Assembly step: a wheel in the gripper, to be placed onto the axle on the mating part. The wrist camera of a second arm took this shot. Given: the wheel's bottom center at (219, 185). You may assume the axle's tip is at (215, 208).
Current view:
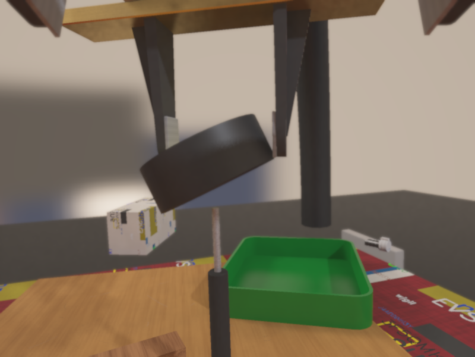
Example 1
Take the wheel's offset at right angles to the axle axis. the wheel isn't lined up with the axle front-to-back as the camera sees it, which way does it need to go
back, away from the camera
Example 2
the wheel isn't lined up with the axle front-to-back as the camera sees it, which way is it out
forward, toward the camera
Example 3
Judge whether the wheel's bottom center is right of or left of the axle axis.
right
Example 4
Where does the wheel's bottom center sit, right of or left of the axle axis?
right
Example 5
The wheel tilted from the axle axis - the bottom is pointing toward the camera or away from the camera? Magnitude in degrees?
toward, 6°
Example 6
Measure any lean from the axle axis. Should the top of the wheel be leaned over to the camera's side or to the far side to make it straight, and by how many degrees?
To the camera's side, 6 degrees.
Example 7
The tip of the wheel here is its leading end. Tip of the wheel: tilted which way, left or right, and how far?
24° to the right
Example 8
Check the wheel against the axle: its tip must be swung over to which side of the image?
Left
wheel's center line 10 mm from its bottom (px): (208, 164)
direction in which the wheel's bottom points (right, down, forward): [0.44, 0.90, 0.02]
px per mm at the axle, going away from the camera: 0.4
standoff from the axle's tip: 10.7 mm
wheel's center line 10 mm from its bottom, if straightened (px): (218, 161)
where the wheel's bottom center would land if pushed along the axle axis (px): (220, 211)
